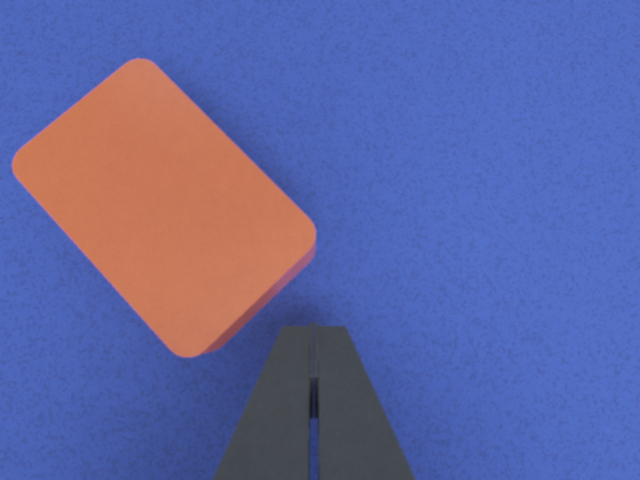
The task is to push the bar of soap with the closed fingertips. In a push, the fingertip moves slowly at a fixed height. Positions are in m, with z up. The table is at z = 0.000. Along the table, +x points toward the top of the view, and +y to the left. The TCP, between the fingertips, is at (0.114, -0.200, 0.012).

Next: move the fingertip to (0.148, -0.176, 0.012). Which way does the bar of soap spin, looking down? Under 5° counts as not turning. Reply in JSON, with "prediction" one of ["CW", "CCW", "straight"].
{"prediction": "CCW"}

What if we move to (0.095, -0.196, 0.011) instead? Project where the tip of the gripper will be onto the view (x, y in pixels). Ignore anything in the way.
(302, 411)
